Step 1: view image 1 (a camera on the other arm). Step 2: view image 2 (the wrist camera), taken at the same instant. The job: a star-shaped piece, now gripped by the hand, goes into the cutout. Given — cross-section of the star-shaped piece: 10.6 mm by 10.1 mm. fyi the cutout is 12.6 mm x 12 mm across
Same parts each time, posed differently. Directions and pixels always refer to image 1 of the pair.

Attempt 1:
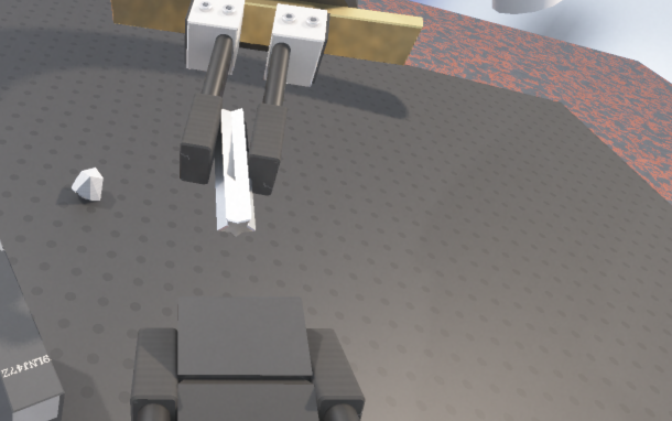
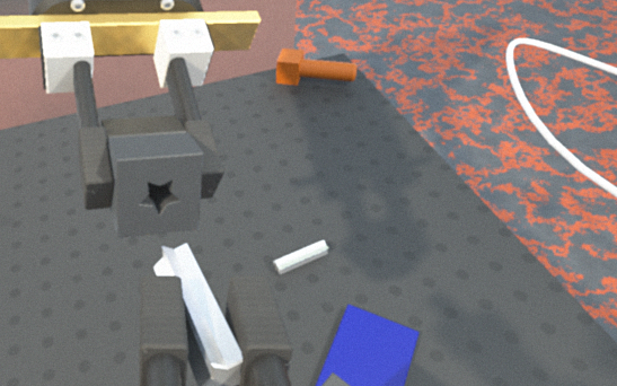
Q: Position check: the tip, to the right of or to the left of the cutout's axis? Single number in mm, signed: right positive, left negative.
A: 2.4
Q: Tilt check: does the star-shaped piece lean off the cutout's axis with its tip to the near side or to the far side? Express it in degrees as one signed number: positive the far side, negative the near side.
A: 1.0
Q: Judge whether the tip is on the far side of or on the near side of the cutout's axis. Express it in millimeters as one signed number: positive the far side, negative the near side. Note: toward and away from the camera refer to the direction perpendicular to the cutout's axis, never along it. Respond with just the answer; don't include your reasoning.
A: 3.3
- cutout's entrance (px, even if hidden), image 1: (233, 319)

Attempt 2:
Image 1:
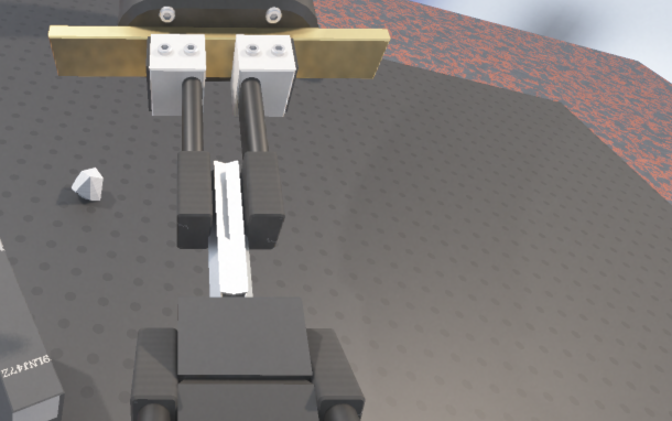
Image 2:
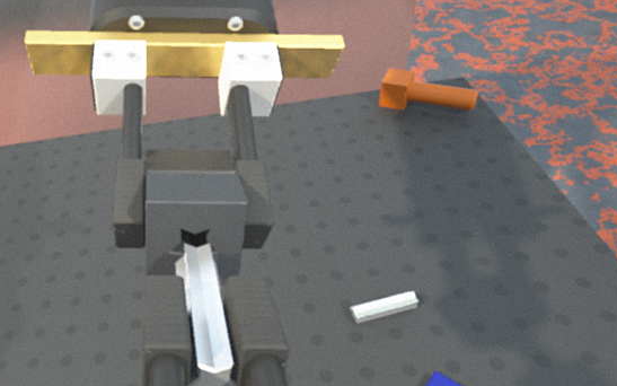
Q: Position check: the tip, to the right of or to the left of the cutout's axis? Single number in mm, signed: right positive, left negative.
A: 0.0
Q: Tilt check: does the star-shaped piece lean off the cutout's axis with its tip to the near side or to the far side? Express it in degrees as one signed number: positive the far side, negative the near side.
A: 0.0
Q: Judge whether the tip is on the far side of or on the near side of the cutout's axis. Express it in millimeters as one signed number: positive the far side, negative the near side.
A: 0.0
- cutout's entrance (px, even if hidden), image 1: (233, 319)

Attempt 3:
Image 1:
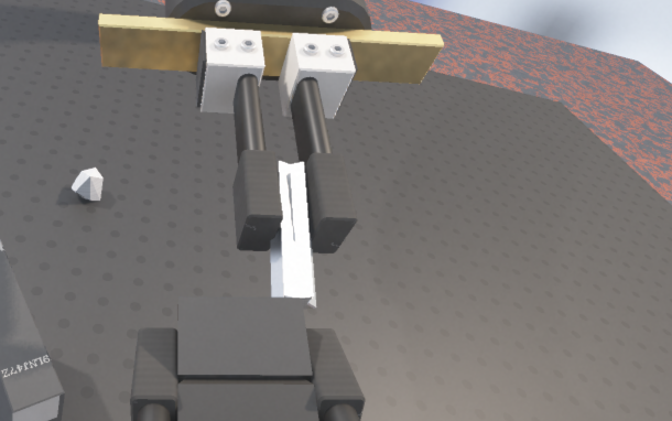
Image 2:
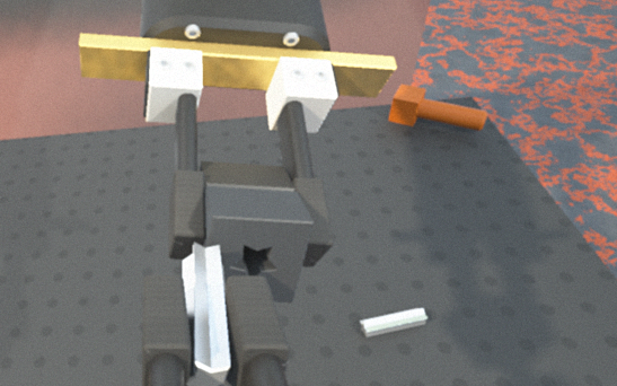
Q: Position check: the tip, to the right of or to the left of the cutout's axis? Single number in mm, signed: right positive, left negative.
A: 14.7
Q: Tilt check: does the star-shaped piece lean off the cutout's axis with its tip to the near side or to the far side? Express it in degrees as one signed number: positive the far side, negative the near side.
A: -0.8
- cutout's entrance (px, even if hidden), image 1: (233, 319)

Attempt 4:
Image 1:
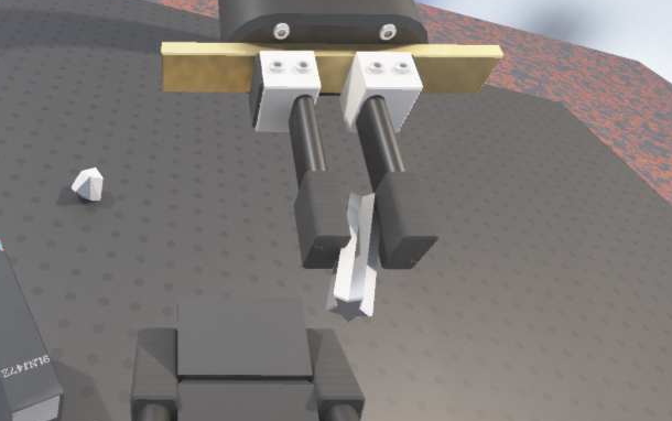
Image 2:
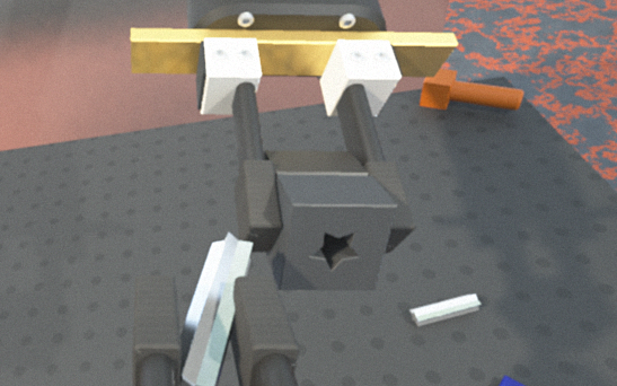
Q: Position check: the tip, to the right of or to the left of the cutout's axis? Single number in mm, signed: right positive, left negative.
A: 26.7
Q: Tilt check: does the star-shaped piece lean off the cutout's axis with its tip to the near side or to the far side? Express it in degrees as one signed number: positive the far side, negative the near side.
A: -18.6
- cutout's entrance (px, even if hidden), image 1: (233, 319)

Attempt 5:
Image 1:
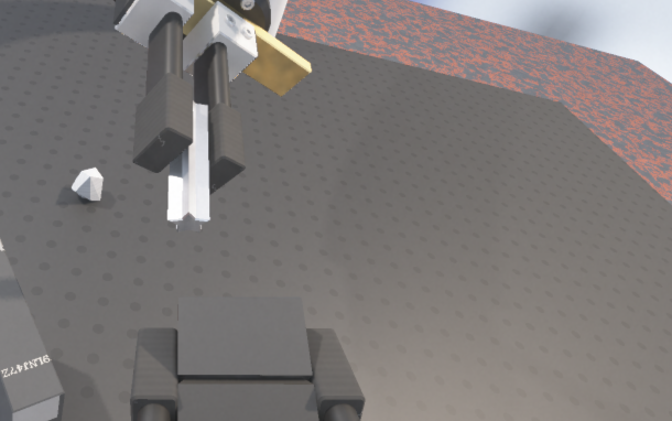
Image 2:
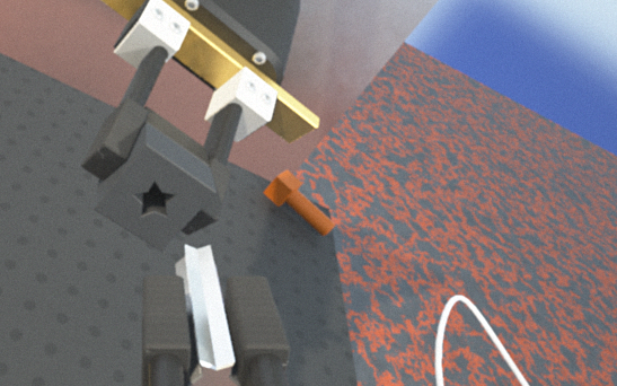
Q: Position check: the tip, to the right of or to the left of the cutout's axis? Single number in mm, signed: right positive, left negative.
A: -10.2
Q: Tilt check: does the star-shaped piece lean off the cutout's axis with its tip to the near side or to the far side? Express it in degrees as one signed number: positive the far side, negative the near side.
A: 1.3
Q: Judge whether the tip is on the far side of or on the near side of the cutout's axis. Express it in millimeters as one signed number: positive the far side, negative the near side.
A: -4.4
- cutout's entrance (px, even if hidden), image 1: (233, 319)
